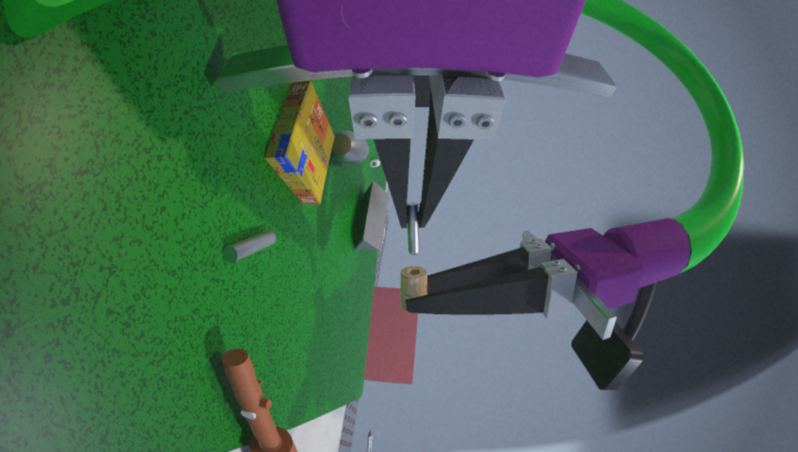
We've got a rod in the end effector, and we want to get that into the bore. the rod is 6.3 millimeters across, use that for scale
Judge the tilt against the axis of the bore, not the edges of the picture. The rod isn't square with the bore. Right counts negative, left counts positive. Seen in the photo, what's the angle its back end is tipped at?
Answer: 2°
